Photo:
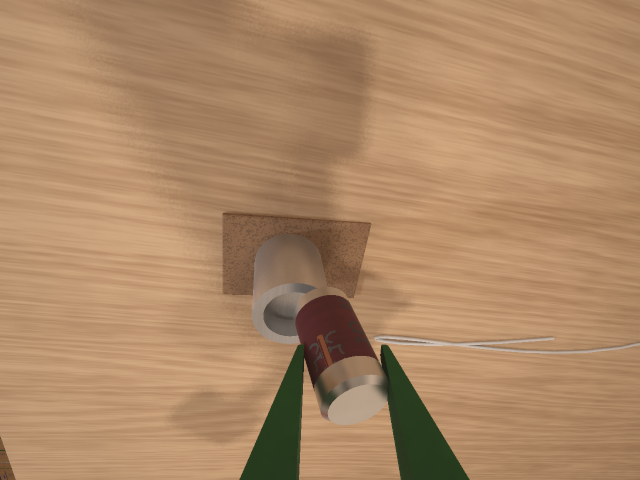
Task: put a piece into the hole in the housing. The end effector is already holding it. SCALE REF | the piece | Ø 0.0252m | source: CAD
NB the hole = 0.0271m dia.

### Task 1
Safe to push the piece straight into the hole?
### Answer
No. Swing the piece's back end 8° to the left and 2° toward the viewer, pivoting on its leading end. Move the piece 13 mm to the left and 8 mm away from the viewer. Then slide it straight in.
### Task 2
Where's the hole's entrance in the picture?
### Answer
(292, 315)
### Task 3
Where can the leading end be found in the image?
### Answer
(319, 306)
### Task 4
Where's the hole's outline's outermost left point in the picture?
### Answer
(263, 319)
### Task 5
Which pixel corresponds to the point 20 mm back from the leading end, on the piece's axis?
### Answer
(333, 340)
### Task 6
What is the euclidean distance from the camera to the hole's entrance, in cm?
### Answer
16.8 cm
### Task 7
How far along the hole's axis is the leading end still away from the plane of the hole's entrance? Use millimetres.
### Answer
6 mm
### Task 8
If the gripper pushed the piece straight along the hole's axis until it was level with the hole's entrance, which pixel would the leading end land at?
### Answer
(318, 298)
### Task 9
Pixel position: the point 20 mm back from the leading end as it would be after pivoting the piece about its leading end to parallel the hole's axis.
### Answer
(326, 340)
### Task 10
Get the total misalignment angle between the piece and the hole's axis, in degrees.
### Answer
8°
